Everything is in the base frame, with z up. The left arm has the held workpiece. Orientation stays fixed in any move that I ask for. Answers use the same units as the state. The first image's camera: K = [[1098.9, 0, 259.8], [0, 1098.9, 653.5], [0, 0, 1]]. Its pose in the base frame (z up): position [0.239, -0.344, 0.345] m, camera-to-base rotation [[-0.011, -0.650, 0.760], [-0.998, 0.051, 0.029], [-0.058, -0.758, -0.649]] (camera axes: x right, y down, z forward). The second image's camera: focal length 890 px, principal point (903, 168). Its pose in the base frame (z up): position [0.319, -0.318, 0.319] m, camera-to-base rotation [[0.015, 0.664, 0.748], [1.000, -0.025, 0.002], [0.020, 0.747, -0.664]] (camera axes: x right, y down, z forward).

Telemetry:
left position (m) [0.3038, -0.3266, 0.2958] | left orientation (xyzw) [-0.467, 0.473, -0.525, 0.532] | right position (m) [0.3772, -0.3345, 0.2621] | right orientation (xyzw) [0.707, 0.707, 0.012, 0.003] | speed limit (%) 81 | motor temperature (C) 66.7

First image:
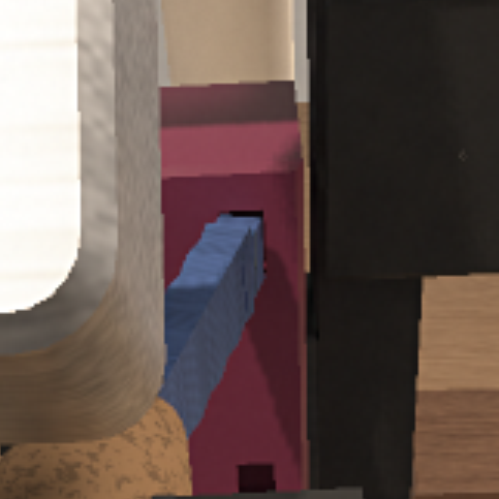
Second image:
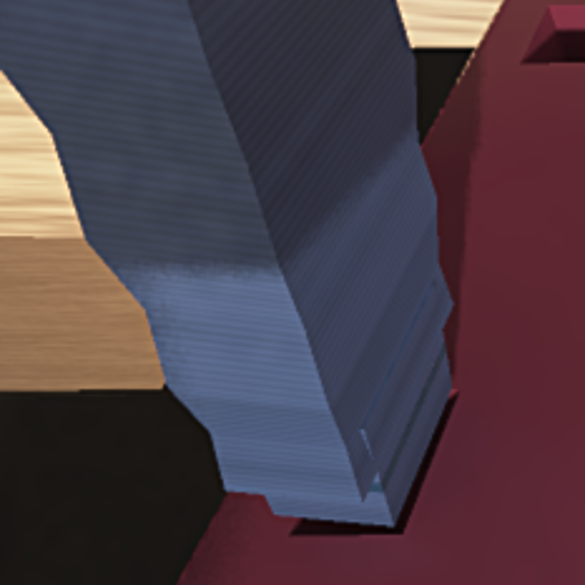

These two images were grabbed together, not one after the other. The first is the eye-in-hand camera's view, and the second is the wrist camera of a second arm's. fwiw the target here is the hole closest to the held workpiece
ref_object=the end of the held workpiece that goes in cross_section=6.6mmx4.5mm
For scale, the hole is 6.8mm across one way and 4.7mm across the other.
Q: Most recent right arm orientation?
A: [0.707, 0.707, 0.012, 0.003]
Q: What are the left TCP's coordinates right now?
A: [0.3038, -0.3266, 0.2958]
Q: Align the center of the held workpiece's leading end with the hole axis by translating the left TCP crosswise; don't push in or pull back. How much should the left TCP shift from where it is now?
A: [0.0000, 0.0000, 0.0000]
